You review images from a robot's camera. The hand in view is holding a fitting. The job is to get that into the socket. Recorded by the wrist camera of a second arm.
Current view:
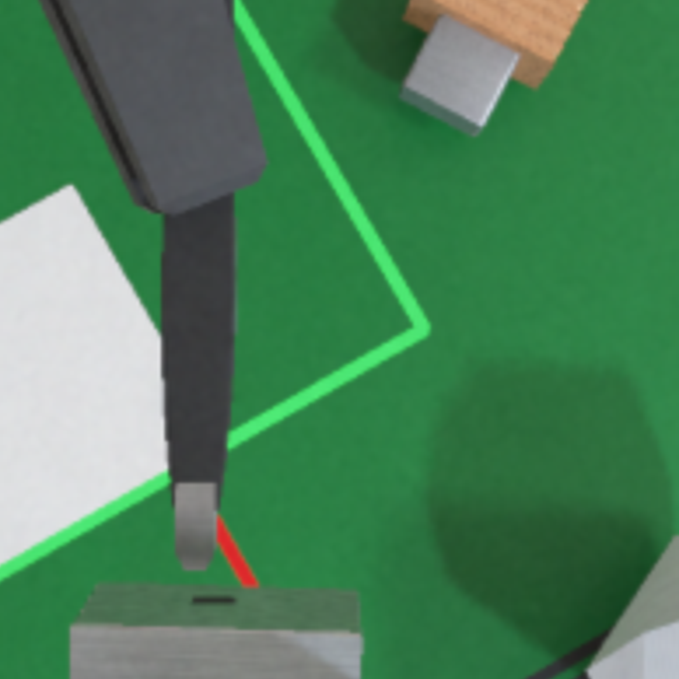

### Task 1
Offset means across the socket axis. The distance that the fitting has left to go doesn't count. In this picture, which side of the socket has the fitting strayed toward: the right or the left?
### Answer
It has strayed toward the left.
